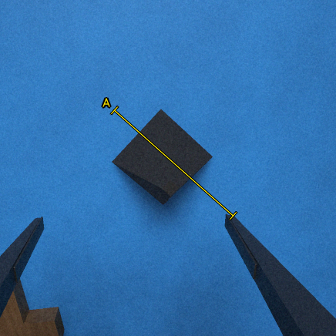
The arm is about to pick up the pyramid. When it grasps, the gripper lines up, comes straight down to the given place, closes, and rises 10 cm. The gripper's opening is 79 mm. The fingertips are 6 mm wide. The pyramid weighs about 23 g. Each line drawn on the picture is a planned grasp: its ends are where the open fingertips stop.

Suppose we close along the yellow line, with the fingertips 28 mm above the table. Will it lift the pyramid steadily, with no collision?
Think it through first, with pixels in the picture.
Open fingertips: [114, 110] and [233, 215]
Way in: clear.
The fingers overlap it by 9 mm from their tips.
Width at the pads: 15 mm
Once gripped, the pads press on it about 25° from head-on.
Weight: about 23 g
Center of mass: [164, 166], 6 mm horizontally from the middle of where it's gripped
The pads can hold that.
Answer: Yes.
